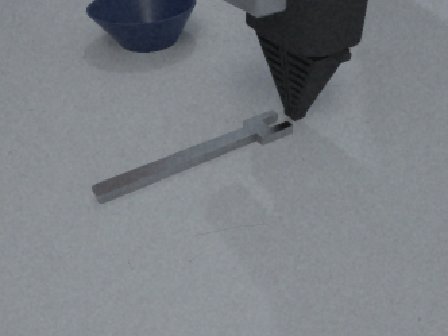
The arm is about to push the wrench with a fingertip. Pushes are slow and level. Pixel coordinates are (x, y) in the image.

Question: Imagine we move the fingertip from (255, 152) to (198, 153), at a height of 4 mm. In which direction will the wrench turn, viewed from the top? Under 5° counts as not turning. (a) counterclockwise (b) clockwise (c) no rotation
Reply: c
